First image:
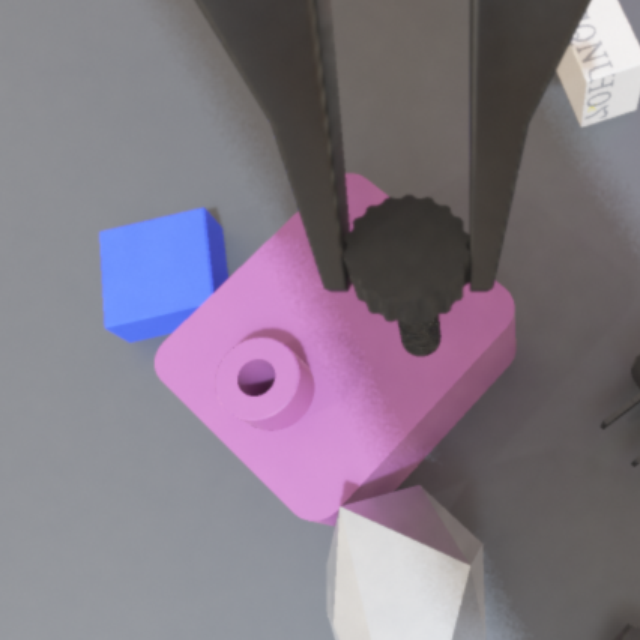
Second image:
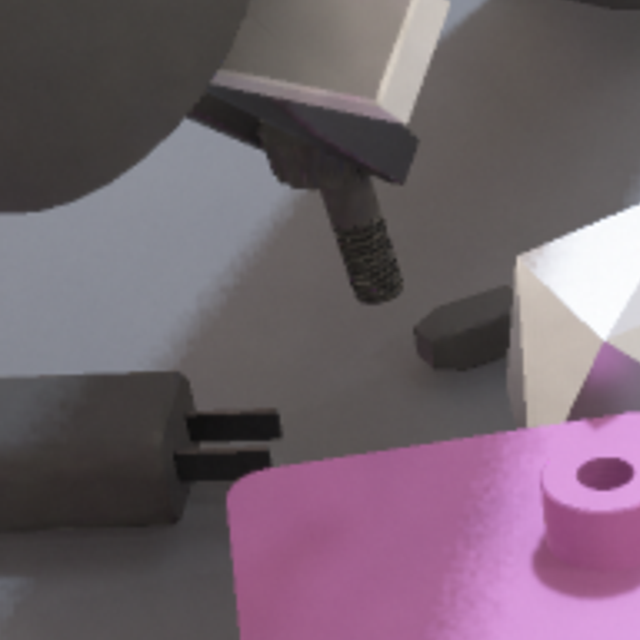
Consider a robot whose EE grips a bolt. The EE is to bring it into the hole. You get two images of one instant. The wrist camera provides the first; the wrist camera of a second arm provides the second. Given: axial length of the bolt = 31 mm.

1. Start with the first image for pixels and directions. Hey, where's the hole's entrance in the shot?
(256, 377)
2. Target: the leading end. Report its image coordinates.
(421, 339)
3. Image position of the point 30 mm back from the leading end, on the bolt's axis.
(407, 251)
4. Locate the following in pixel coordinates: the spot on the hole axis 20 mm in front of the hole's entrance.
(216, 349)
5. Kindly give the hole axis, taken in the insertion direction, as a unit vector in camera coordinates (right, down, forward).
[0.08, 0.27, 0.96]
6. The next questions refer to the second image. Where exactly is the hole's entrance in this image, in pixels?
(605, 473)
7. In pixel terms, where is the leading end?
(380, 291)
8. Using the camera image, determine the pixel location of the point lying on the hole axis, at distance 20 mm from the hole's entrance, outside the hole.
(597, 364)
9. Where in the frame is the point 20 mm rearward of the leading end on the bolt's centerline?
(344, 181)
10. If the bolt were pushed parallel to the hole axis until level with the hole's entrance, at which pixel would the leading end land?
(395, 398)
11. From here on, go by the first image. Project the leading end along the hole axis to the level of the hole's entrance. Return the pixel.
(435, 370)
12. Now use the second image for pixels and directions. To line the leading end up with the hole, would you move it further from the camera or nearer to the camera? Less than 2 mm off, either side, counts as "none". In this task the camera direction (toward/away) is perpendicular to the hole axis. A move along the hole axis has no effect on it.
nearer
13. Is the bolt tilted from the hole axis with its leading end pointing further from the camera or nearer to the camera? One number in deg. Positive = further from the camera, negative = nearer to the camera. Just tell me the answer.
2
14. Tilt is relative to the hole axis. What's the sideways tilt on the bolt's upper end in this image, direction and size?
Left, 8°
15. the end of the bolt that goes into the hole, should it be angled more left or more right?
left
